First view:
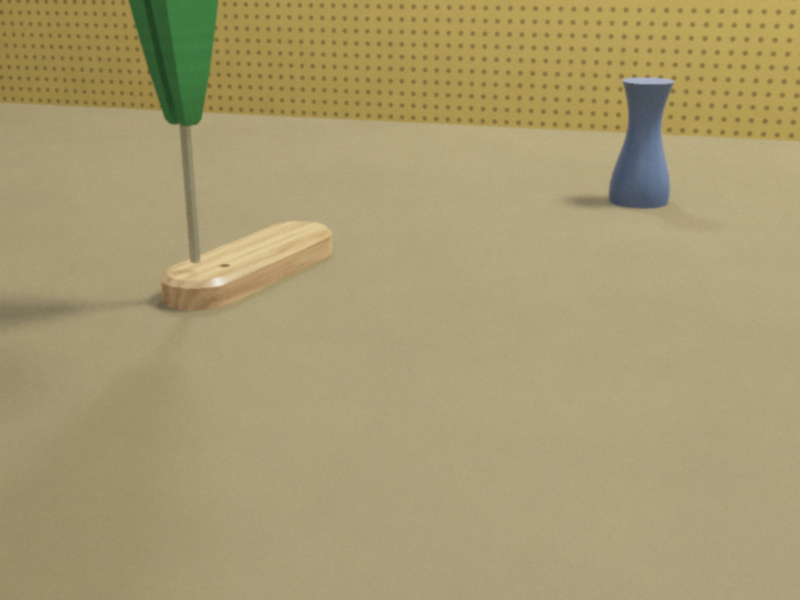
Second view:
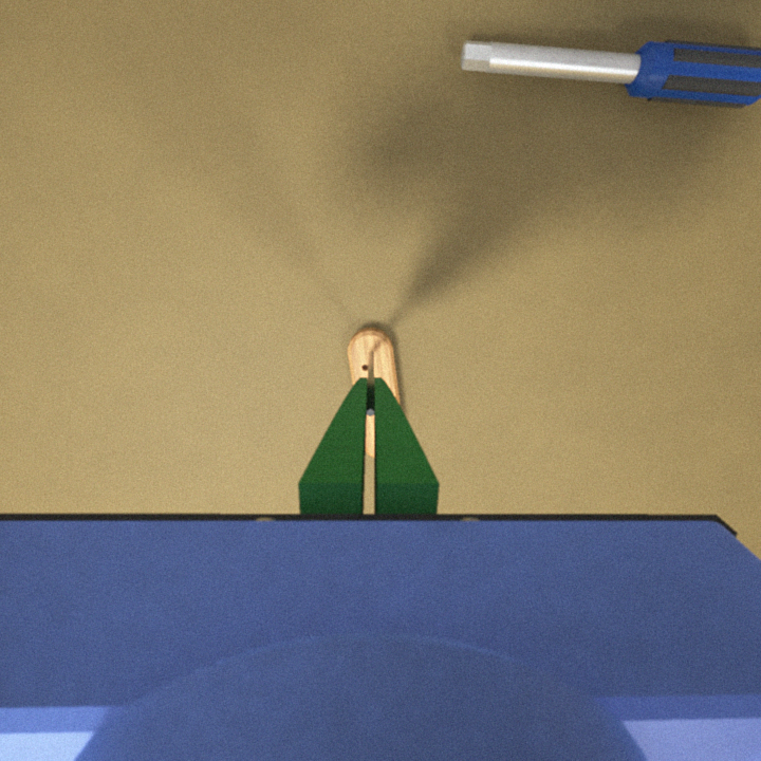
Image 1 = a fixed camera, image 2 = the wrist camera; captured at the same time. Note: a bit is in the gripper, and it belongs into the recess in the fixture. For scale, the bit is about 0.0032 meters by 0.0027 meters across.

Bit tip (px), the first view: (195, 262)
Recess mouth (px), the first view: (224, 265)
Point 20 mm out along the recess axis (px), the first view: (219, 197)
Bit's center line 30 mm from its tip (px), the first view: (187, 156)
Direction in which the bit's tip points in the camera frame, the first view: [0.00, 0.94, 0.34]
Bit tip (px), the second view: (371, 353)
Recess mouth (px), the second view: (365, 367)
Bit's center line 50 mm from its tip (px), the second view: (370, 395)
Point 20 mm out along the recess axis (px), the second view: (364, 382)
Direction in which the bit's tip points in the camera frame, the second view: [-0.04, -0.35, 0.94]
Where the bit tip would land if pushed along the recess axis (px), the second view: (371, 351)
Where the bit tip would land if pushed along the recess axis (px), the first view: (195, 270)

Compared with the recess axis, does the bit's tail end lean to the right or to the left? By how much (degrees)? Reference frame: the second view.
0 degrees

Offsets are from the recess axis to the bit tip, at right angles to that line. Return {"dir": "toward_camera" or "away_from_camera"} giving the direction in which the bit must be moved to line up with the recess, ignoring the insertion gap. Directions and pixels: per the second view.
{"dir": "away_from_camera"}

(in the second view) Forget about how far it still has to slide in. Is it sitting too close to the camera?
Yes

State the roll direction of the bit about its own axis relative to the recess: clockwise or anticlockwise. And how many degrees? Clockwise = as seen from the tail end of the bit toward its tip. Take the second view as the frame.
Unclear from this view: probably between 26 degrees clockwise and 4 degrees anticlockwise. A closer look or another angle would help.
